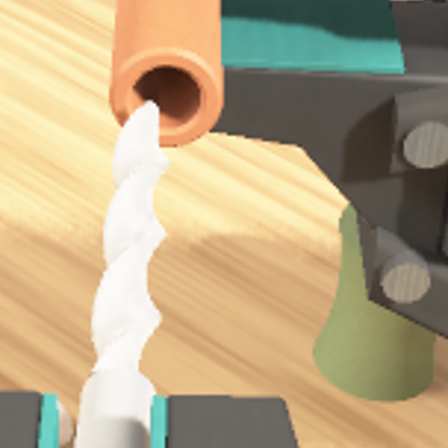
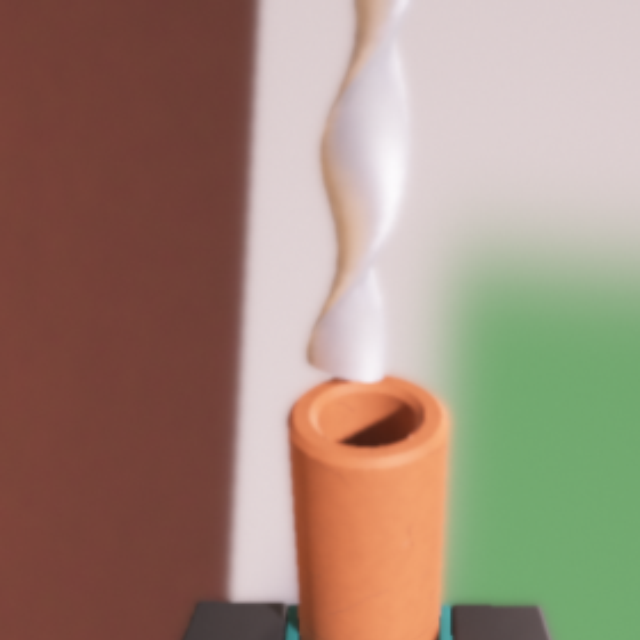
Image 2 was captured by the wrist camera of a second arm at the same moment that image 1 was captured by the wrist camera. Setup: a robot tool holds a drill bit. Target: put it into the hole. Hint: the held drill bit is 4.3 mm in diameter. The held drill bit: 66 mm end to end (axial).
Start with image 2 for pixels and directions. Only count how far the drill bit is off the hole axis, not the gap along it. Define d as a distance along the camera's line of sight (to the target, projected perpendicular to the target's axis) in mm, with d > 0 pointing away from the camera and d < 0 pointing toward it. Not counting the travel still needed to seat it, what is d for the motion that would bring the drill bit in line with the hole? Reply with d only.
-2
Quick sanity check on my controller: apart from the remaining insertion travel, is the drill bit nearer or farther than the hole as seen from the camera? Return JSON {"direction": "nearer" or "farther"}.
{"direction": "farther"}
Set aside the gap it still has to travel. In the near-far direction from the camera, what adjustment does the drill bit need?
Move it nearer the camera.
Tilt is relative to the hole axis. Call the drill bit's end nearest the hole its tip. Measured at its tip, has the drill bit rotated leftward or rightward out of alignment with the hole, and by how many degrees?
Leftward, 6°
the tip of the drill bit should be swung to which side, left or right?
right
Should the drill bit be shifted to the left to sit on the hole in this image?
No
